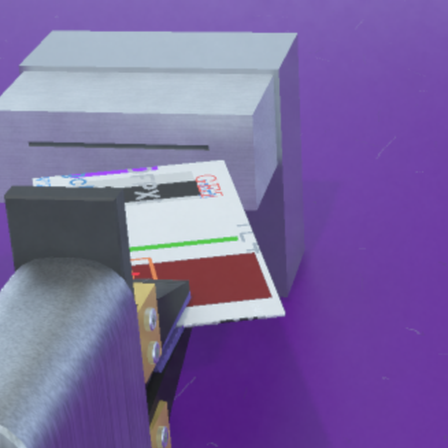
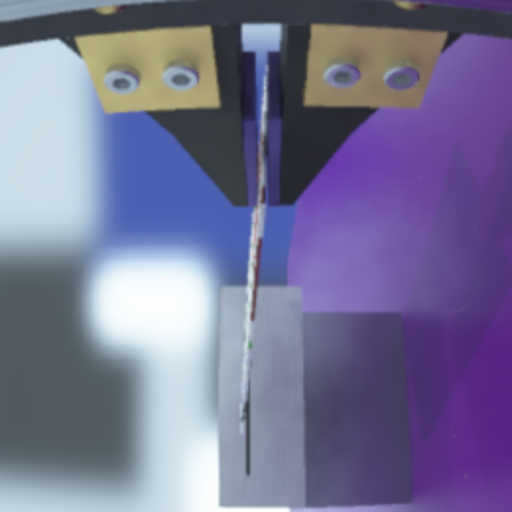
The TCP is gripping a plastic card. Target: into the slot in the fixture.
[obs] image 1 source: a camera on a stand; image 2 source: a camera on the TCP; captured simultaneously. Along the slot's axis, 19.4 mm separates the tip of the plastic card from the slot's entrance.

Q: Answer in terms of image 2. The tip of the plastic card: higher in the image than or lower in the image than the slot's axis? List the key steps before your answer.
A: Tip at (245, 360), slot at (248, 396)
Gap along the axis ≈ 19.4 mm
Pushed straight in, it lands at (247, 372)
Its miss has a component of 23.4 px toward the top of the picture
Scale that way ≈ 2.83 px/mm
Offset = 23.4 / 2.83 = 8.3 mm
So: Higher
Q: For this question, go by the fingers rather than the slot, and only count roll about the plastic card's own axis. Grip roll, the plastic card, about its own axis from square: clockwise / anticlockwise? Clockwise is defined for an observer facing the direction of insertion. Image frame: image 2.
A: Clockwise
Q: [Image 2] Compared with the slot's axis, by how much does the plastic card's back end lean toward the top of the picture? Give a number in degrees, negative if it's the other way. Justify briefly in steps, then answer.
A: Tip at (245, 360)
50 mm back along its center line: (254, 245)
If it were straight, that would be at (236, 311)
The difference has a component of 70.9 px toward the top of the picture
At about 3.98 px/mm, that's 70.9 / 3.98 = 17.8 mm
Its back end leans asin(17.8 / 50) = 21° that way, so its tip points toward the bottom of the picture
So: 21
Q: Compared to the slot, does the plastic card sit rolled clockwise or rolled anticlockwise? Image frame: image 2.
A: Clockwise
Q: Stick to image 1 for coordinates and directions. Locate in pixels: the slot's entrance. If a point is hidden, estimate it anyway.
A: (117, 145)
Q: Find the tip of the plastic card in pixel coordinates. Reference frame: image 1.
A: (128, 170)
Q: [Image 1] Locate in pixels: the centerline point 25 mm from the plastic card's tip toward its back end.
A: (140, 210)
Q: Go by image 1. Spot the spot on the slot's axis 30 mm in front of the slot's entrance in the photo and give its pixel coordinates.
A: (90, 185)
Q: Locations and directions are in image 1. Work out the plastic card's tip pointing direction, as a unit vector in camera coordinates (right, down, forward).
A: [-0.18, -0.52, 0.84]
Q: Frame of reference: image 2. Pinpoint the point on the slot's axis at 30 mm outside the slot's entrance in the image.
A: (244, 380)
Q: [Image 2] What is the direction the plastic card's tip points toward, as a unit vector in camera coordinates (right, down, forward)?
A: [-0.09, 0.65, 0.76]
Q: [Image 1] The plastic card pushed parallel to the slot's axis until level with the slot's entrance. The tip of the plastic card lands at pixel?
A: (145, 145)
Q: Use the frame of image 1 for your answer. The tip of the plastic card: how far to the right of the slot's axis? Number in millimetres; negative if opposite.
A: 8.2
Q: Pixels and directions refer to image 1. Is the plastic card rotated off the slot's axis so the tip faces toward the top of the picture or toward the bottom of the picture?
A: Up
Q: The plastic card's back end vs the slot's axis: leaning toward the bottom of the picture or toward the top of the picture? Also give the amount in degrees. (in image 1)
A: 4° down
